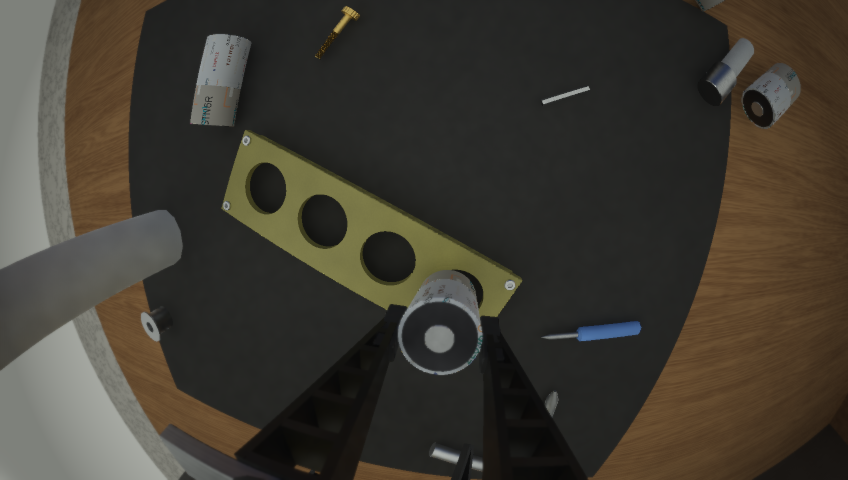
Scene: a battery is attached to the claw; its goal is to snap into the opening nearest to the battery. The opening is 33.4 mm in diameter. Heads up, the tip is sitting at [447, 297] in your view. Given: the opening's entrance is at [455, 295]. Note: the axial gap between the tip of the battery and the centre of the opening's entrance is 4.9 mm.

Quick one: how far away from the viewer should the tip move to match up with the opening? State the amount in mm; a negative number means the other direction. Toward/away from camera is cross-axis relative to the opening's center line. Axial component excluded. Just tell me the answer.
0.6

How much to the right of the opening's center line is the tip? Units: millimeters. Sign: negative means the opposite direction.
-4.5

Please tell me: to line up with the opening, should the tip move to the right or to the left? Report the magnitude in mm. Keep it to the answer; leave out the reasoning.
Right, 4.5 mm

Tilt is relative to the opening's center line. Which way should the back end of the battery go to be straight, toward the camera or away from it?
Away from the camera, by 11°.

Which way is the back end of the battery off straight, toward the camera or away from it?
Toward the camera, by 11°.

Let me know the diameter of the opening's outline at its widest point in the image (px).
56 px

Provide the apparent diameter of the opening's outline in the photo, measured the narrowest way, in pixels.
50 px

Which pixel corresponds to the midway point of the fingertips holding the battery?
[443, 318]

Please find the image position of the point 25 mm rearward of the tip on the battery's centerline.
[444, 310]

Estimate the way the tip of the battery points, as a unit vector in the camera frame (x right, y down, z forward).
[0.12, -0.08, 0.99]

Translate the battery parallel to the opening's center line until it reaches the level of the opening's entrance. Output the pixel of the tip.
[447, 294]

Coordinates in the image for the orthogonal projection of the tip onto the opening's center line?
[455, 299]
